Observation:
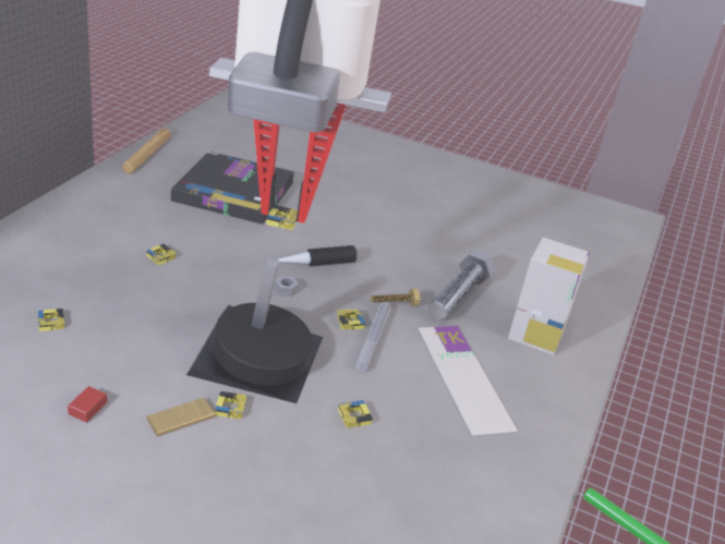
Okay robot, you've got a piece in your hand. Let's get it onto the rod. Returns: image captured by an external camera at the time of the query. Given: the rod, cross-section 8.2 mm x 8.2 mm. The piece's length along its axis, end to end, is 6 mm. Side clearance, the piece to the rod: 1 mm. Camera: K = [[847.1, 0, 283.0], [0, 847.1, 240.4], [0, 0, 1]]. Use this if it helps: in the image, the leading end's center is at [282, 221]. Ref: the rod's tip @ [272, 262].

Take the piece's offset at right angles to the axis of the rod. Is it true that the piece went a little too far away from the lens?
Yes

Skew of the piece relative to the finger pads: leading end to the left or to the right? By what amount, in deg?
Unclear from this view: somewhere between 18° left and 13° right. A closer look or another angle would help.

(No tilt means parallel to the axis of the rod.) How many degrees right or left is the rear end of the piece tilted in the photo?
5° left.

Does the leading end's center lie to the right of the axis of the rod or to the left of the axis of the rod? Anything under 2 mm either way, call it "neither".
neither
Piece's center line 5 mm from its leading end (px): [283, 214]
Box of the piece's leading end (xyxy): [266, 211, 299, 230]
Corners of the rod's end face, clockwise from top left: [268, 257], [279, 261], [276, 267], [265, 263]
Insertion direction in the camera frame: [-0.19, 0.81, 0.56]
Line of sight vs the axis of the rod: 55°
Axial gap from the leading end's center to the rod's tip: 33.0 mm
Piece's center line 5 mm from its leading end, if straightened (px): [284, 215]
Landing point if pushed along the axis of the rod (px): [273, 260]
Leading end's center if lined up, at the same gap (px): [281, 223]
